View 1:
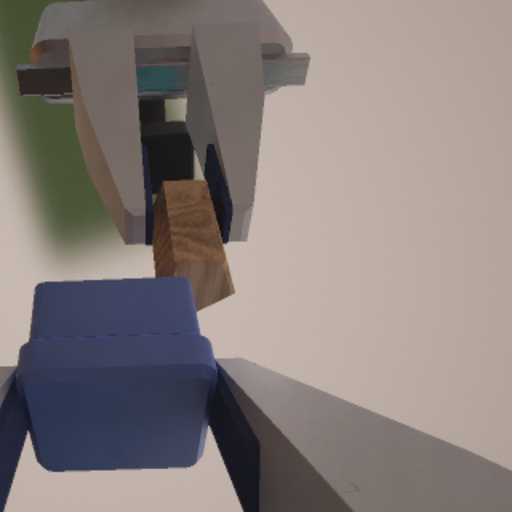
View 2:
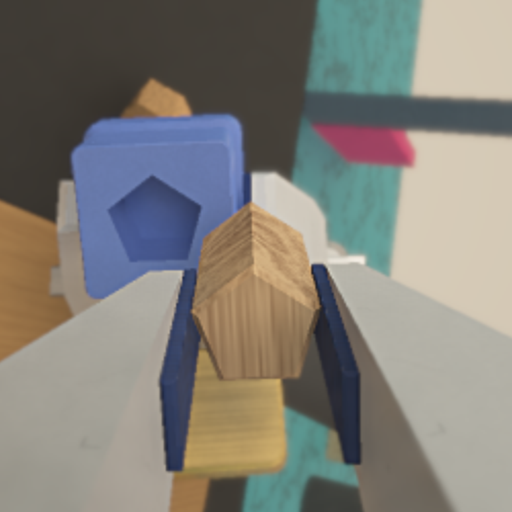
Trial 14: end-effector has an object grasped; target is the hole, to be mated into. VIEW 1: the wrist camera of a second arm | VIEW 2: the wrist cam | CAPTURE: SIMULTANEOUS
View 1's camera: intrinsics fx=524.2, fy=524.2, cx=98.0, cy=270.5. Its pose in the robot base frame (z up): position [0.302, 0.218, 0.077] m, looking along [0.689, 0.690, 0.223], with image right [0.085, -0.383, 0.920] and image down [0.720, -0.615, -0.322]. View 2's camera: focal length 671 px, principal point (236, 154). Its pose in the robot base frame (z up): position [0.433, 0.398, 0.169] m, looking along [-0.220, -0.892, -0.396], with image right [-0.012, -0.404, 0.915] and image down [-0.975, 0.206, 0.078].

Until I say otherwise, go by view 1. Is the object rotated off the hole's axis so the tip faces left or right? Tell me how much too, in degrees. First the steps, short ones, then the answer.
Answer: Tip at (197, 287)
30 mm back along its center line: (183, 209)
If it were straight, that would be at (181, 208)
The difference has a component of 2.4 px right
At about 3.77 px/mm, that's 2.4 / 3.77 = 0.6 mm
Its tail end leans asin(0.6 / 30) = 1° that way, so its tip points left
Answer: Left, 1°

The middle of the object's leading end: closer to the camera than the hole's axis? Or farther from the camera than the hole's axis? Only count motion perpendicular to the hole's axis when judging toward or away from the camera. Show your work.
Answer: View 1: tip at (197, 287), hole at (114, 330)
View 2: tip at (253, 249), hole at (155, 222)
Let g be the gap along the axis, d the offset away from view 1's camera, and s the offset to the right in view 1
s ≈ 19.5 mm
In view 1 it looks 8.9 mm out along the axis: 0.77 g - 0.64 d + 0.07 s = 8.9
In view 2 it looks -3.0 mm out along the axis: 0.35 g - 0.87 d - 0.35 s = -3.0
Solving: g = 9.2 mm, d = -0.7 mm
Answer: Closer
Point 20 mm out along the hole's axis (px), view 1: (111, 267)
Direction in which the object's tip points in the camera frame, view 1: [-0.01, 0.67, -0.74]
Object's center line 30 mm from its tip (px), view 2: (256, 320)
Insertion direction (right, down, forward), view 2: [0.03, -0.22, 0.98]
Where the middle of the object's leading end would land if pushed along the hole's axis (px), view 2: (253, 232)
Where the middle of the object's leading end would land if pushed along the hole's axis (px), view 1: (204, 318)
